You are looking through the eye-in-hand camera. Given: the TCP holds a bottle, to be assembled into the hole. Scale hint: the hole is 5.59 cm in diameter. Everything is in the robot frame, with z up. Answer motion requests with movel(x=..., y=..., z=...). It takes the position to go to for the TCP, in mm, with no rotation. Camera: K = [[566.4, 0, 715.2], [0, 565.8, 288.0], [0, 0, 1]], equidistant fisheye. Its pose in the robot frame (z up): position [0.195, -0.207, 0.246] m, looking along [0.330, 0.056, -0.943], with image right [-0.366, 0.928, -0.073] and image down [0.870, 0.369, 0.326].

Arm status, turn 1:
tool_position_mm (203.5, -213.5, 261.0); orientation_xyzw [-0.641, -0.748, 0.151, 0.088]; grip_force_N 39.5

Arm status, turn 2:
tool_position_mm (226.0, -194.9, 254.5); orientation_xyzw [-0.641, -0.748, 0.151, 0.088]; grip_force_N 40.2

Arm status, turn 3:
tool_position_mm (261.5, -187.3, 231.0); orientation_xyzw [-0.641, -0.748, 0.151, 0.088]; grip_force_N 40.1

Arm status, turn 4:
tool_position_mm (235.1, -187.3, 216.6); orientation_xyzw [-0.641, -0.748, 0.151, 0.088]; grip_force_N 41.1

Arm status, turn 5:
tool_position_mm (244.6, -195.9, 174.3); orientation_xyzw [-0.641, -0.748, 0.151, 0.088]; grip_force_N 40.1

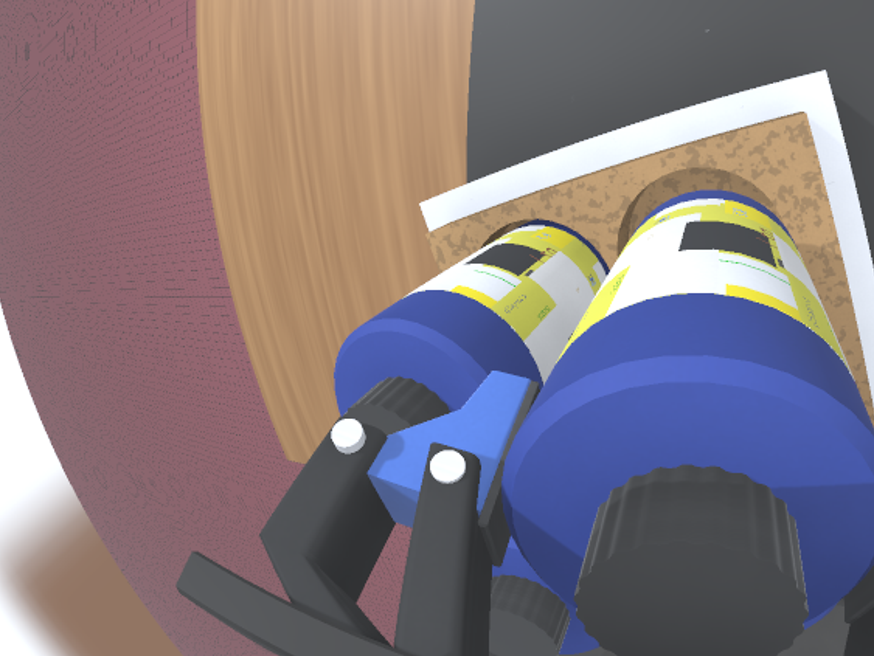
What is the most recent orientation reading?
[-0.641, -0.748, 0.151, 0.088]

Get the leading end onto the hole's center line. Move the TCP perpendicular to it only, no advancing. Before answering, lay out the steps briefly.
Now at (244.6, -195.9, 174.3)
Move by (1.6, -4.7, 0.0)
x: 244.6 + 1.6 = 246.2
y: -195.9 - 4.7 = -200.6
z: 174.3 + 0.0 = 174.3
Final answer: movel(x=246.2, y=-200.6, z=174.3)

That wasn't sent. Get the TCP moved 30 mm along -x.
movel(x=214.6, y=-195.9, z=174.3)

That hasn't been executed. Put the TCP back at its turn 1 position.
movel(x=203.5, y=-213.5, z=261.0)
